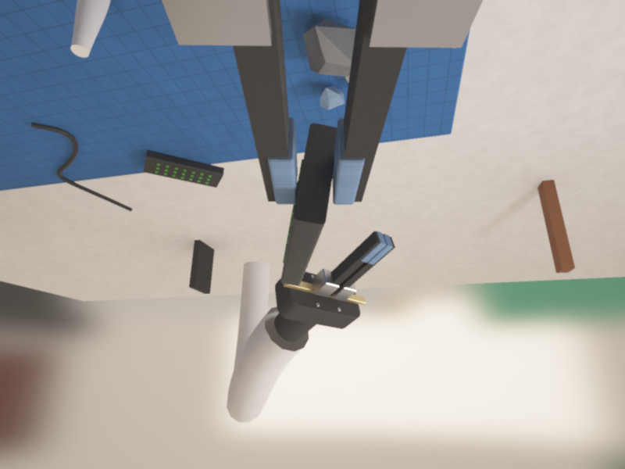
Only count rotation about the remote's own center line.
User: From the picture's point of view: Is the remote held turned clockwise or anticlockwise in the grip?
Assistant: clockwise

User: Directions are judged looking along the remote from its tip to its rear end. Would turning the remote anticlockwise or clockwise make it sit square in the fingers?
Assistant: clockwise

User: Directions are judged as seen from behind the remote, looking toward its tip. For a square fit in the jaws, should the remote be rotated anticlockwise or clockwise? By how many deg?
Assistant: anticlockwise, 8.3°
